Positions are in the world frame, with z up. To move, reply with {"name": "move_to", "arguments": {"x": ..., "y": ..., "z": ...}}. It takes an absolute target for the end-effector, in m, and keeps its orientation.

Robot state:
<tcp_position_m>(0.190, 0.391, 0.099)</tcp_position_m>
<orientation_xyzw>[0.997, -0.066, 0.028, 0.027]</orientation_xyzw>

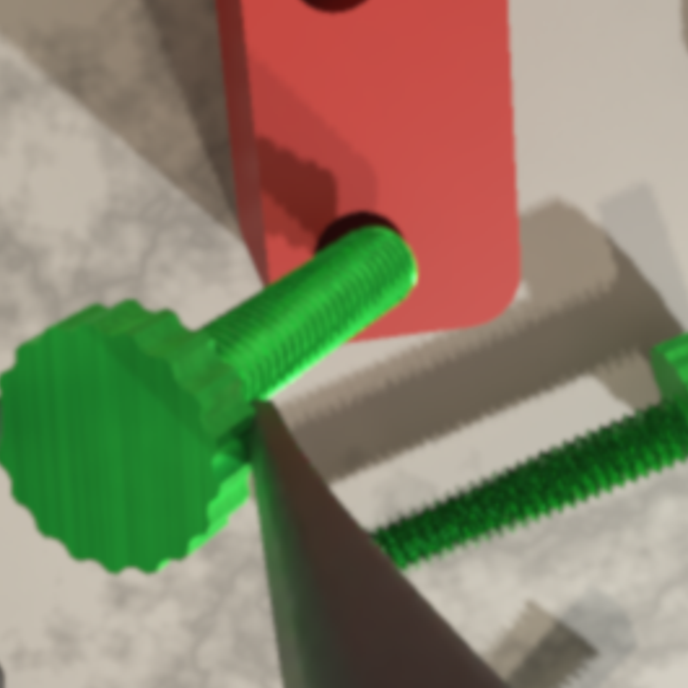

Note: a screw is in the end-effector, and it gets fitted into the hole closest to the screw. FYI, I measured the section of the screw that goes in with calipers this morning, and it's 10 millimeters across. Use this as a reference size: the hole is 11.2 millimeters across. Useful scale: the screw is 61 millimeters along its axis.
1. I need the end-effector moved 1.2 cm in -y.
{"name": "move_to", "arguments": {"x": 0.190, "y": 0.379, "z": 0.099}}
